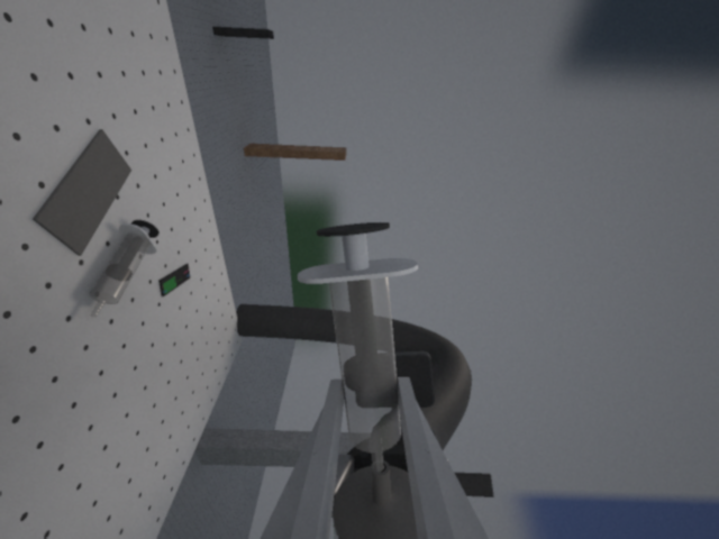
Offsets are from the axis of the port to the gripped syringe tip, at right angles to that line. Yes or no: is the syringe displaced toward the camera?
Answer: Yes
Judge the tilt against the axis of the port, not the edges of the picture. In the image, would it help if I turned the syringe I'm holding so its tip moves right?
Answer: No
